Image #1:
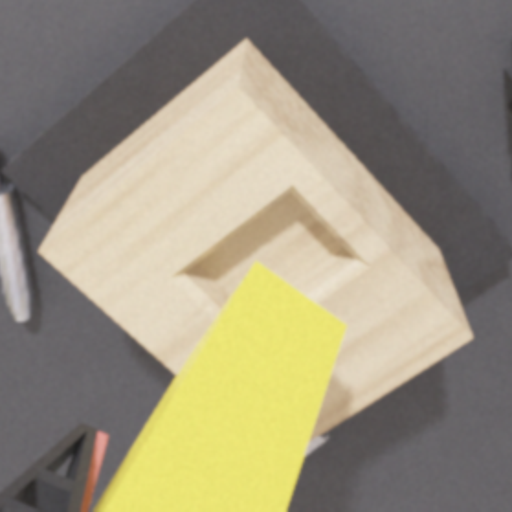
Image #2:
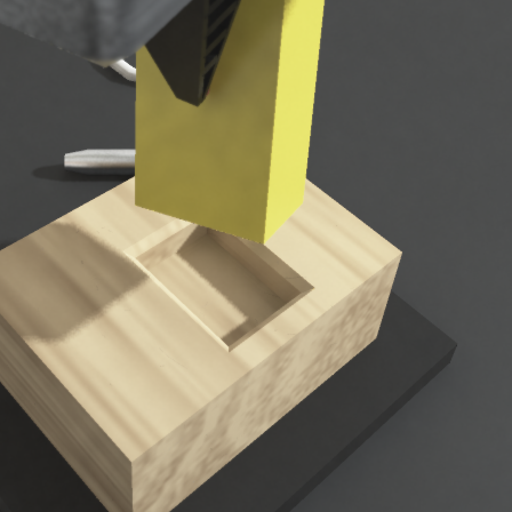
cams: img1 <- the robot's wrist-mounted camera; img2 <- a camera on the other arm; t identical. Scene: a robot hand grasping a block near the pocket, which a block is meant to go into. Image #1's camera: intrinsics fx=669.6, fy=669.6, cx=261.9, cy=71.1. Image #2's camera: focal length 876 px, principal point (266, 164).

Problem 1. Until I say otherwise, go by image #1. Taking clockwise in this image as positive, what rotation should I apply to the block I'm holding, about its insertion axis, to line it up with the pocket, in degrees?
+20°

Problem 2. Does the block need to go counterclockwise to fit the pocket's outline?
No

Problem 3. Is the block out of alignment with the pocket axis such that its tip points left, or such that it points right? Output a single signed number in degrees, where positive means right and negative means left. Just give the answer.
+18

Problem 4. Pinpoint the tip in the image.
(264, 340)

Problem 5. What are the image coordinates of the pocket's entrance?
(269, 272)

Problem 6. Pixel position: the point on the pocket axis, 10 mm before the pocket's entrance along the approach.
(268, 302)

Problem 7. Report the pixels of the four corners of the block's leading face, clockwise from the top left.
(256, 259), (347, 324), (271, 414), (190, 354)

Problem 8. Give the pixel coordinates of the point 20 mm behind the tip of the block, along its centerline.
(224, 422)

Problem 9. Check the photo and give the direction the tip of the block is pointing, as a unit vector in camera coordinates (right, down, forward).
[0.33, -0.30, 0.89]

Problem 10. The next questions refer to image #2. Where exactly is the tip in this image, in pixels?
(220, 204)

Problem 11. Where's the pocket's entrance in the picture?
(218, 269)

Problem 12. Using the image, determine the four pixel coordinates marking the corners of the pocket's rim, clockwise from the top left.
(134, 252), (208, 207), (302, 287), (229, 341)

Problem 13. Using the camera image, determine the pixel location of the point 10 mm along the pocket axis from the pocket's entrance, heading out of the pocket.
(220, 239)

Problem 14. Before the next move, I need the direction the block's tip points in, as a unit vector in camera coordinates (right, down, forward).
[-0.07, 0.90, 0.43]

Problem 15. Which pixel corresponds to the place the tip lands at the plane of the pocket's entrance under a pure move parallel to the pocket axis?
(215, 267)

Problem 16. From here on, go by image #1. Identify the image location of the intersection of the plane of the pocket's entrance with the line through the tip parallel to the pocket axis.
(266, 275)

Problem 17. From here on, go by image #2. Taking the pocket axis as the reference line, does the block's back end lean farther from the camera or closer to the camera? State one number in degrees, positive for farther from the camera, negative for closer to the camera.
+18

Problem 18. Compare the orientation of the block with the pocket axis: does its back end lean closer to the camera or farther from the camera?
farther

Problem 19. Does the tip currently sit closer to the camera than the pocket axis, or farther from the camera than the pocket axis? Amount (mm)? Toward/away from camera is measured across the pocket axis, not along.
1 mm farther
